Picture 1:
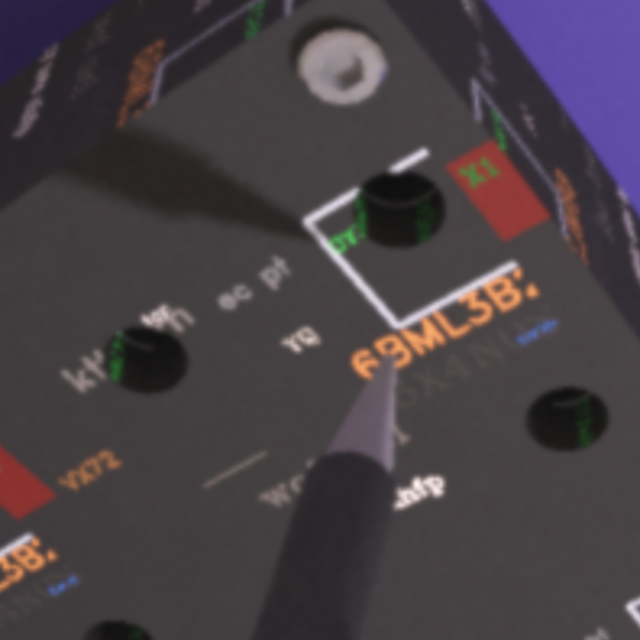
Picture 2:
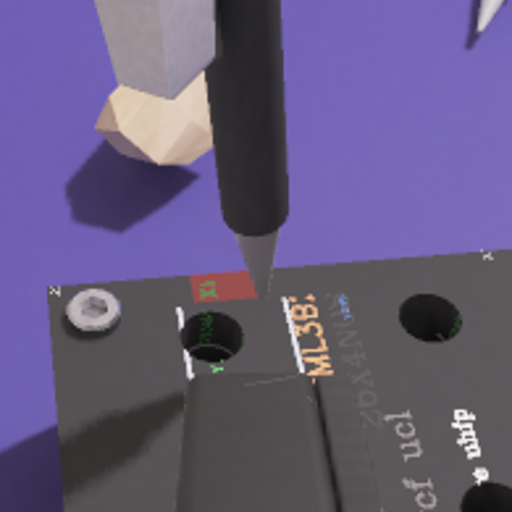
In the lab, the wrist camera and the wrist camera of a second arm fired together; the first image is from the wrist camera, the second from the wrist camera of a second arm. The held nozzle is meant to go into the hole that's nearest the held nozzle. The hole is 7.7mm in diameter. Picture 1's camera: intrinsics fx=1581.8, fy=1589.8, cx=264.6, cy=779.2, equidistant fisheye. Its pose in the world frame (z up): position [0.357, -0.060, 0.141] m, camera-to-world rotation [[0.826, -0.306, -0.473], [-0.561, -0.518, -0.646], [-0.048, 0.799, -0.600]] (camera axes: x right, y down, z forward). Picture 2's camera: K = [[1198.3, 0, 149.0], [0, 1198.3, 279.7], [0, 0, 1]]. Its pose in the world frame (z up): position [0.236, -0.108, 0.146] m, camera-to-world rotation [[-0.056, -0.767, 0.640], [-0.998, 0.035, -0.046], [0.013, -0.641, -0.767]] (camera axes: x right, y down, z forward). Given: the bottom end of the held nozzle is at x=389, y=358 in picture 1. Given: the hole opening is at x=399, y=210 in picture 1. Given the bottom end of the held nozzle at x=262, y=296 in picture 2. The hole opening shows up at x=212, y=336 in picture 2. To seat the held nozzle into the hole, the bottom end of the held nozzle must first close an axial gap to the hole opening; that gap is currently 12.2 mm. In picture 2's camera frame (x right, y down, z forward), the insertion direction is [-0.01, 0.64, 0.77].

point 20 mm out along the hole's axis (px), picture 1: x=403, y=359
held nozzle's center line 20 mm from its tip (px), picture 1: x=341, y=521
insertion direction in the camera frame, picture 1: [0.05, -0.80, 0.60]
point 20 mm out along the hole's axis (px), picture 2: x=221, y=224
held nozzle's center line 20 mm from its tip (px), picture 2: x=253, y=188
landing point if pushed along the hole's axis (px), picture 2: x=253, y=361
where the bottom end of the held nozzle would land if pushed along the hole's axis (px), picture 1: x=387, y=269

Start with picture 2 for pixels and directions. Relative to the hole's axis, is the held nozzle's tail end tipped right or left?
left

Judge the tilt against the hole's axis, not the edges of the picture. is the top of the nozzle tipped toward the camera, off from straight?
yes

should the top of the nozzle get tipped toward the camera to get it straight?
no

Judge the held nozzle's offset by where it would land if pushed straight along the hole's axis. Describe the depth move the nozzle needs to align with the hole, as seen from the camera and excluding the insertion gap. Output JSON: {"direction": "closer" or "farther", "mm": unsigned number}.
{"direction": "farther", "mm": 3.0}

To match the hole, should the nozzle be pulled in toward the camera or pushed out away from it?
Pushed out

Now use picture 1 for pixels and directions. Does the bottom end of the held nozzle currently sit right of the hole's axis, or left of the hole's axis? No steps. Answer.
left

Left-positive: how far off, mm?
1.1 mm
